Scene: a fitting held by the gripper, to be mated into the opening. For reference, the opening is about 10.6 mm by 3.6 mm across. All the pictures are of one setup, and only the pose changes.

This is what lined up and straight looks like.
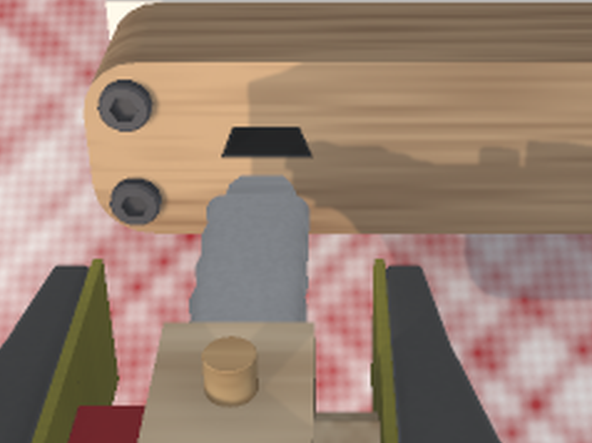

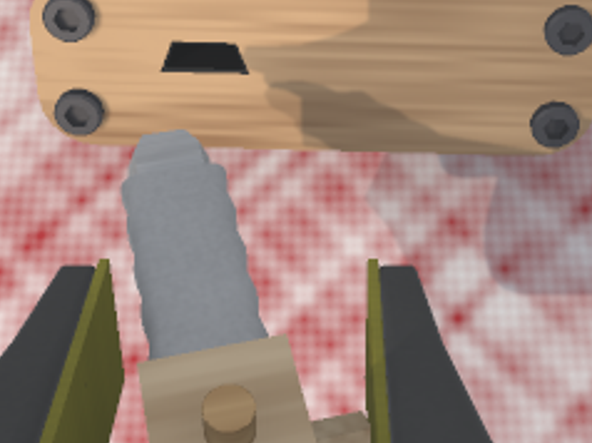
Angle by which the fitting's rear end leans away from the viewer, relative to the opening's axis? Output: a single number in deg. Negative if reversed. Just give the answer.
11
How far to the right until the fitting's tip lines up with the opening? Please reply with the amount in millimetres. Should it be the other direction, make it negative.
2
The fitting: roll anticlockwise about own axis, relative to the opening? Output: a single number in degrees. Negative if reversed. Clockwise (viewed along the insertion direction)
2

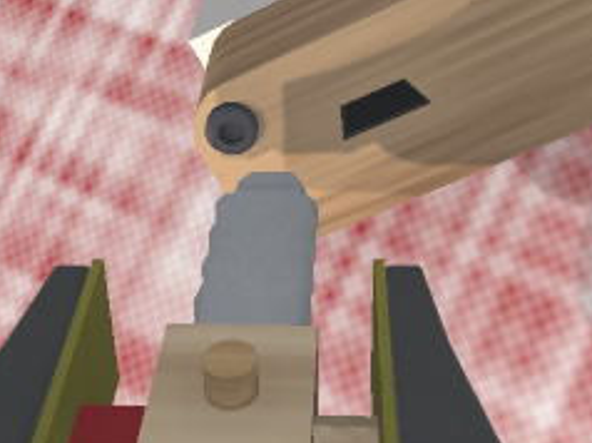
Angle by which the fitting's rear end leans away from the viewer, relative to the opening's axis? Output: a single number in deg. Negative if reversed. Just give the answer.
1
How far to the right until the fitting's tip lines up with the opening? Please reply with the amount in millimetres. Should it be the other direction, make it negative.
13
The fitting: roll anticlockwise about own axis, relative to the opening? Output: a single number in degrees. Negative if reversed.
-26

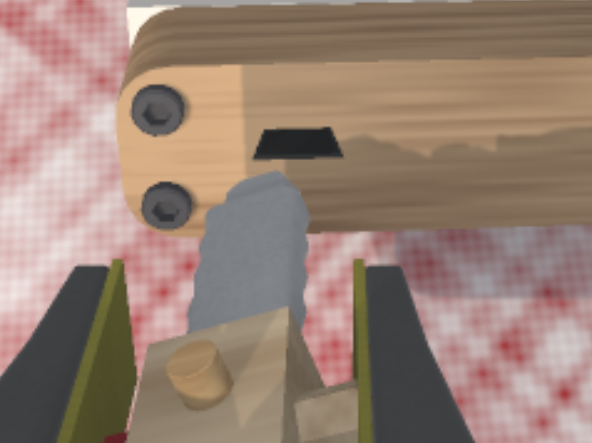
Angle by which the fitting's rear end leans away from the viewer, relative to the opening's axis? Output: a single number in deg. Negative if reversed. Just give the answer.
0
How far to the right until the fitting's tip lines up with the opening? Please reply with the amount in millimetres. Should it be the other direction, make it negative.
5
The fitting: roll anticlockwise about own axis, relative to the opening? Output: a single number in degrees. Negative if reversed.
19

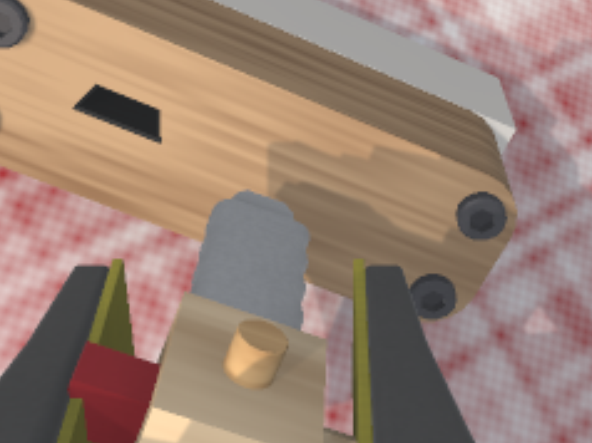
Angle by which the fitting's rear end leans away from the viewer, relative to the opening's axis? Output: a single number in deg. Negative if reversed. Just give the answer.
-3
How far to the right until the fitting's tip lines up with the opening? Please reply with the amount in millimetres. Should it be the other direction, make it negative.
-19
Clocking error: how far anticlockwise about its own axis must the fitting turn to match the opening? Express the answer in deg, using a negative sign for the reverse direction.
-3

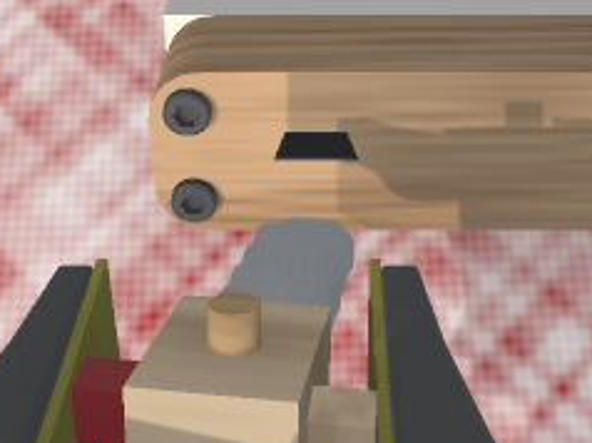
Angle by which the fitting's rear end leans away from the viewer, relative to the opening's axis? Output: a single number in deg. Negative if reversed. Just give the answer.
-12
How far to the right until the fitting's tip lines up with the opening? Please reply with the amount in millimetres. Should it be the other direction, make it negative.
0
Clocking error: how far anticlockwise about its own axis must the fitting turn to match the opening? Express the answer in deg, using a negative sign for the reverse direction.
0

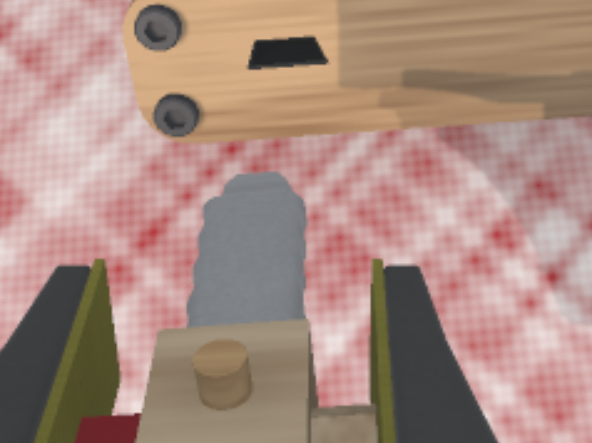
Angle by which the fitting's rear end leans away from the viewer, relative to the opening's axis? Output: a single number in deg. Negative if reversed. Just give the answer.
-2
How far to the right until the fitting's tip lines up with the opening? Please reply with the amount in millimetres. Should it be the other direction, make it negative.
1
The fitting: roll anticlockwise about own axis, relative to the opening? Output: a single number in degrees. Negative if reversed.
-1

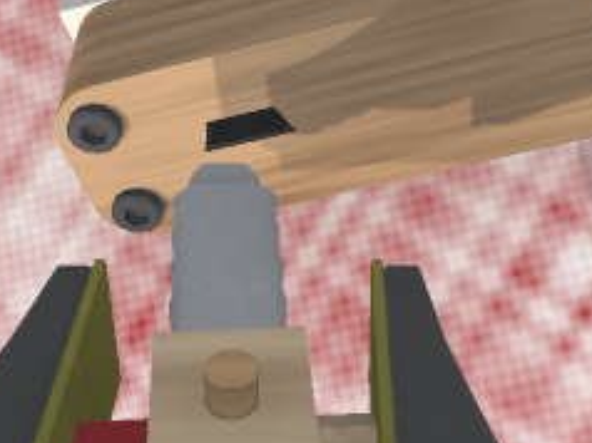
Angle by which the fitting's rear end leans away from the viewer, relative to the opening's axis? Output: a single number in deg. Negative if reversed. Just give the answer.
-6
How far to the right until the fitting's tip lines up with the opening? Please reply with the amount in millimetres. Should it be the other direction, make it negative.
2
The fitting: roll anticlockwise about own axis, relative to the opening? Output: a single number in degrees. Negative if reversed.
-17
